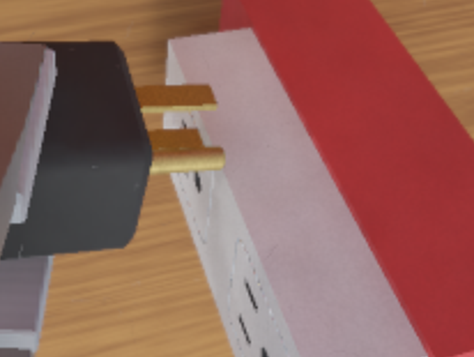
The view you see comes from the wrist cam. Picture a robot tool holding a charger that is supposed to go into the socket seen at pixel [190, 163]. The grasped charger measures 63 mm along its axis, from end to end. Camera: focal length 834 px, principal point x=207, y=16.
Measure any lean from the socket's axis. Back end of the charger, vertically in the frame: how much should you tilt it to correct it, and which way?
6.4°, down
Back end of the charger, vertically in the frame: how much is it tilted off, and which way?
6.4°, up
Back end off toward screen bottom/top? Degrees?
Toward screen top, 6.4°
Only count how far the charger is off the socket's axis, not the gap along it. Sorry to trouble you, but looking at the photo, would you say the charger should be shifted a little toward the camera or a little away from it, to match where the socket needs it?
away
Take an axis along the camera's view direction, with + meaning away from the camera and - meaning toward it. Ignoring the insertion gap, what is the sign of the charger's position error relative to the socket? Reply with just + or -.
-
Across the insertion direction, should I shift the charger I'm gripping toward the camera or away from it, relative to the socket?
I should shift it away from the camera.
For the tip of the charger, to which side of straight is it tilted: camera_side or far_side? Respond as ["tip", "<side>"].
["tip", "far_side"]
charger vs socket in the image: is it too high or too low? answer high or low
high
